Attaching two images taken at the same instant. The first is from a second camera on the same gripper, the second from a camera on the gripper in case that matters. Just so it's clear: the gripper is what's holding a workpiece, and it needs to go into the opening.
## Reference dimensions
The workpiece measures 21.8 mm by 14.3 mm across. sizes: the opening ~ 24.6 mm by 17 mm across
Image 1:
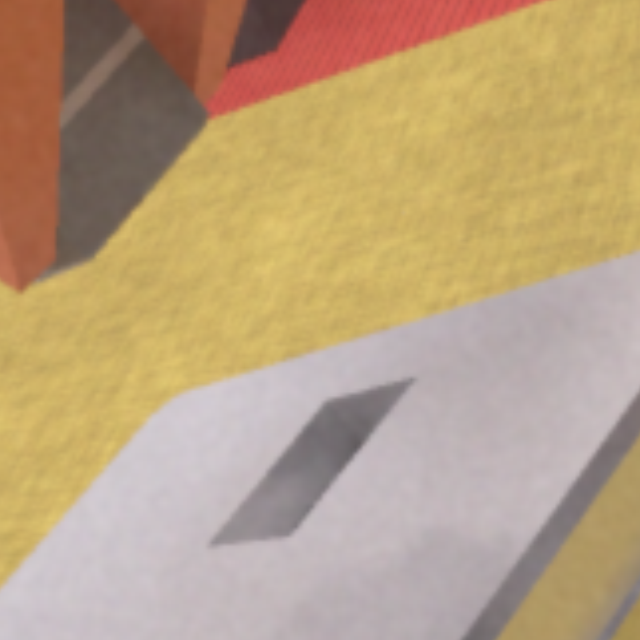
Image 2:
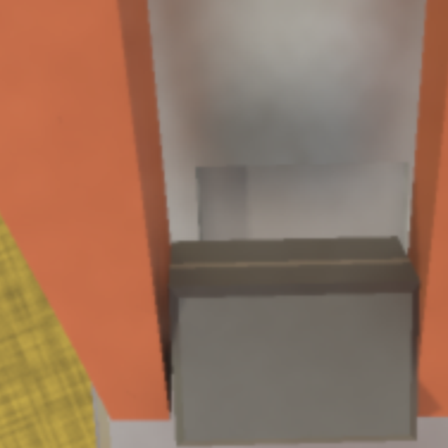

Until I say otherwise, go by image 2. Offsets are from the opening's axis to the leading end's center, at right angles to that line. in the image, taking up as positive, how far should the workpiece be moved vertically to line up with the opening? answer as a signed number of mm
-1 mm
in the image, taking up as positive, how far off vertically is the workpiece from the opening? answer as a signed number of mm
+1 mm
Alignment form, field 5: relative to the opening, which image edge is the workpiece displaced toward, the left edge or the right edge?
Left edge
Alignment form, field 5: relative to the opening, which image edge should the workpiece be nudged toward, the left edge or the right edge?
Right edge
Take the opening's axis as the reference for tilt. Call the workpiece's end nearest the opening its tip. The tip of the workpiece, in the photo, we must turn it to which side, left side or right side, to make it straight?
right
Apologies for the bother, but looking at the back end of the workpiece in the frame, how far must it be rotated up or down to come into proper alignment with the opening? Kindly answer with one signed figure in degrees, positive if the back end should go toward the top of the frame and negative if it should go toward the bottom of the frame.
-2°
